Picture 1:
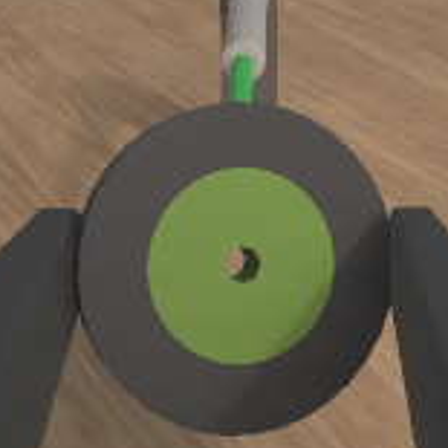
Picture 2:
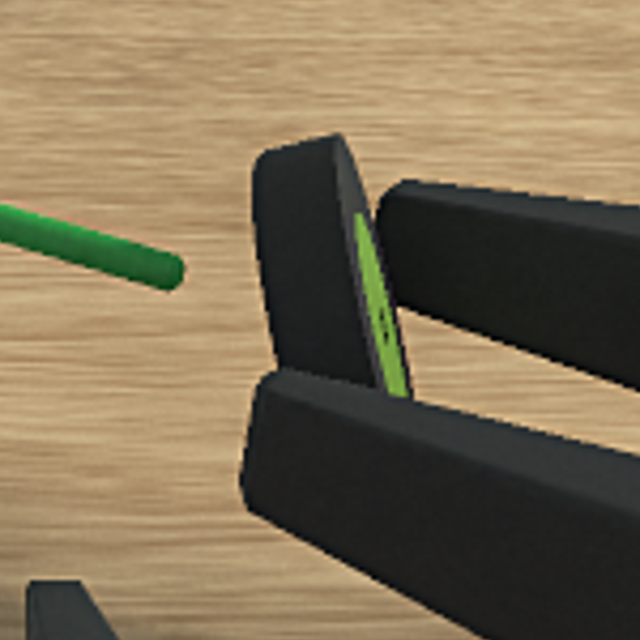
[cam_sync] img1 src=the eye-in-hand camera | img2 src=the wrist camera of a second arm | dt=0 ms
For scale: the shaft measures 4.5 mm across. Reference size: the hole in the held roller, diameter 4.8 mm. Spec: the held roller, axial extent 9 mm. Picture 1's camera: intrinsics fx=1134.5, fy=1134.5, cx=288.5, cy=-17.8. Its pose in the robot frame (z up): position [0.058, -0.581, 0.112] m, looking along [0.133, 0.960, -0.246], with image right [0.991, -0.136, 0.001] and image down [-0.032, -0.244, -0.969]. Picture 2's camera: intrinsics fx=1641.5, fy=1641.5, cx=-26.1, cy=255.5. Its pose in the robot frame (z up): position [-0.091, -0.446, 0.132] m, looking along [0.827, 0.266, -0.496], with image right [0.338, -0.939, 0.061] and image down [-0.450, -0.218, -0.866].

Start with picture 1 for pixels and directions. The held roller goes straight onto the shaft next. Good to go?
Not yet. Tilt the held roller's tail end 13 degrees left and 25 degrees farther from the camera, pivoting on its leading end. Move the held roller 4 mm closer to the camera. Then push it straight on.
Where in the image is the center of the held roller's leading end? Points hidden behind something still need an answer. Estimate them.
[227, 260]
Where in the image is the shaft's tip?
[231, 190]
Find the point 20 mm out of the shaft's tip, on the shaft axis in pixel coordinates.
[226, 251]
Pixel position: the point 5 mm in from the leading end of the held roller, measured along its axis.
[235, 262]
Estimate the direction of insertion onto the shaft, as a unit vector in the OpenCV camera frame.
[-0.01, -0.25, 0.97]
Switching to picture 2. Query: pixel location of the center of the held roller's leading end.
[301, 342]
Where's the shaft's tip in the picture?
[180, 276]
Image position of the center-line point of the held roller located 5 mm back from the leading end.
[345, 333]
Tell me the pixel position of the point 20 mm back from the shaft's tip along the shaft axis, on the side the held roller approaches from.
[349, 325]
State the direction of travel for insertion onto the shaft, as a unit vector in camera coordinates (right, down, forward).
[-0.89, -0.27, 0.37]
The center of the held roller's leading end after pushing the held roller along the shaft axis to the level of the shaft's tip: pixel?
[176, 304]
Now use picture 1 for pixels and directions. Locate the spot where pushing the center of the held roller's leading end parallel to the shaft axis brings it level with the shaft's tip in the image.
[231, 213]
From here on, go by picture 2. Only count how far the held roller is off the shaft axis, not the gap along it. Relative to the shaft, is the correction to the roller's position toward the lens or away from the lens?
Toward the lens
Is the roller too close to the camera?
No.
